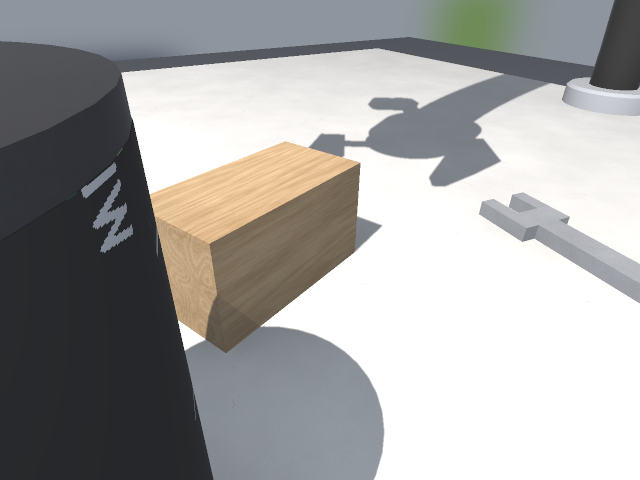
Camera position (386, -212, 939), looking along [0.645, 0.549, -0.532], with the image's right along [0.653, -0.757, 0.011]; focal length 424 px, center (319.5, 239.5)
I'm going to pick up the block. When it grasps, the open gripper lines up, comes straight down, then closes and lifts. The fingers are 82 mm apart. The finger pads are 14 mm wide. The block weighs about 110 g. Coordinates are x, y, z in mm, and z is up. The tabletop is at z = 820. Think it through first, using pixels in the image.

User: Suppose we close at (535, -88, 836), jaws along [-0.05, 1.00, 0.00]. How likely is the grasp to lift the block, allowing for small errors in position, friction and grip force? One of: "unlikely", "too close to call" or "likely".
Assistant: Open fingertips: (266, 187) and (393, 234)
Their height above the table: 16 mm
Way in: clear.
The fingers overlap it by 32 mm from their tips.
Width at the pads: 44 mm
Once gripped, the pads press on it head-on.
Weight: about 110 g
Center of mass: (260, 231), 42 mm horizontally from the middle of where it's gripped
The pads can hold that.
Answer: likely
